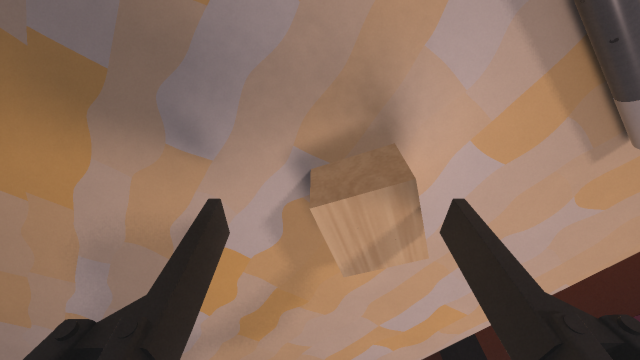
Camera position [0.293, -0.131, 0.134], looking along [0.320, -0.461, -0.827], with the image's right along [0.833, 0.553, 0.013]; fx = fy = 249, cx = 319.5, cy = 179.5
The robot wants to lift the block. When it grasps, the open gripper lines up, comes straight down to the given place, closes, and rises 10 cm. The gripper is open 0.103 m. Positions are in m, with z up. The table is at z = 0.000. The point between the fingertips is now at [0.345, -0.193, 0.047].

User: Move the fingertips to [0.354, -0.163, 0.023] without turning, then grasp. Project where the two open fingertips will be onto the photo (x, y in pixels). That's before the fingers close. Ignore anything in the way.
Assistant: [280, 153] and [484, 154]

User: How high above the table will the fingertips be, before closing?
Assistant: 0.023 m

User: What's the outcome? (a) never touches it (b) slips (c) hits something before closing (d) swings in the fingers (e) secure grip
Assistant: b

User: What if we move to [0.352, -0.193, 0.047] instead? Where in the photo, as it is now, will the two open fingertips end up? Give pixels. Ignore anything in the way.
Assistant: [239, 223] and [455, 222]

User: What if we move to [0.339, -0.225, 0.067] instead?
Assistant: [174, 286] and [401, 284]
